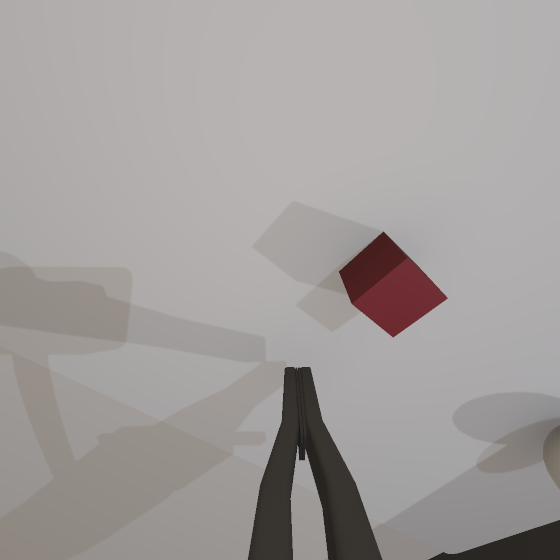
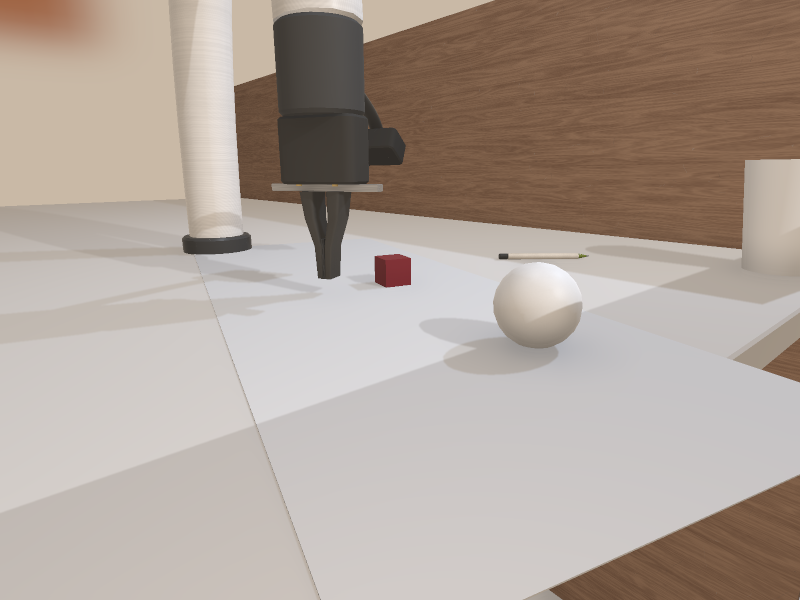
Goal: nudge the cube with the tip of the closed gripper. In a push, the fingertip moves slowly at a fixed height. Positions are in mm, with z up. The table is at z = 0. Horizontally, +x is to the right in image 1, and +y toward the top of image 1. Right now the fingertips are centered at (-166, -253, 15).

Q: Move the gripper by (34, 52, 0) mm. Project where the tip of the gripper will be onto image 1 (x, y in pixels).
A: (381, 293)

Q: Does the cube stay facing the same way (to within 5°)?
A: Yes.

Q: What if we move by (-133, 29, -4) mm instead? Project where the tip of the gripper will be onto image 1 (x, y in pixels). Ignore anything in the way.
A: (14, 333)

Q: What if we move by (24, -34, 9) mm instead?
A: (340, 435)

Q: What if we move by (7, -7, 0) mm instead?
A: (310, 389)

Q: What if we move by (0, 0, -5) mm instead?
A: (296, 372)
